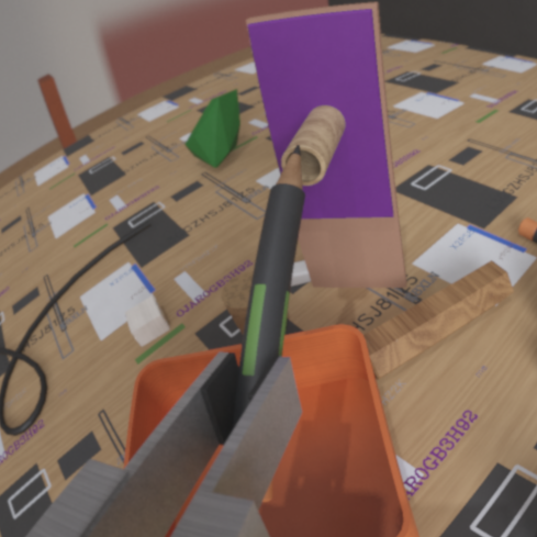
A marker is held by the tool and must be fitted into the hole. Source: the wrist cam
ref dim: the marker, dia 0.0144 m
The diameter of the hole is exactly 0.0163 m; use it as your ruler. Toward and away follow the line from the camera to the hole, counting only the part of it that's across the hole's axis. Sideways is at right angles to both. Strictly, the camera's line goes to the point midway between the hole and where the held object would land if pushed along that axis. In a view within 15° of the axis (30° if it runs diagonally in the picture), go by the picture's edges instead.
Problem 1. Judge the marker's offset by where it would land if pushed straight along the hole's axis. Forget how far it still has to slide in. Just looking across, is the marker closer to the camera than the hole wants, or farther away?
closer
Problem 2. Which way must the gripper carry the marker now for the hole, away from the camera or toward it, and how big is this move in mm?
Away from the camera, 8.3 mm.
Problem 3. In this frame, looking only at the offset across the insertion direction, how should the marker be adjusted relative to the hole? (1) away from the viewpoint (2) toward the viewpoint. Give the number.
1
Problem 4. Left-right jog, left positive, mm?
-6.1 mm
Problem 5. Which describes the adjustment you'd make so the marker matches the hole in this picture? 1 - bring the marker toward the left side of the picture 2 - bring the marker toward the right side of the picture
2
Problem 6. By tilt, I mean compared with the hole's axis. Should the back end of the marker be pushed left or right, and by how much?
Left, 14°
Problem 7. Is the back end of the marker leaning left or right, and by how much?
Right, 14°
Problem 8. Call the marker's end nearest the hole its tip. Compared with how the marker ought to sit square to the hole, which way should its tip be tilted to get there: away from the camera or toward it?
Away from the camera
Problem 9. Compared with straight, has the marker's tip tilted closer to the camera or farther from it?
Closer to the camera.
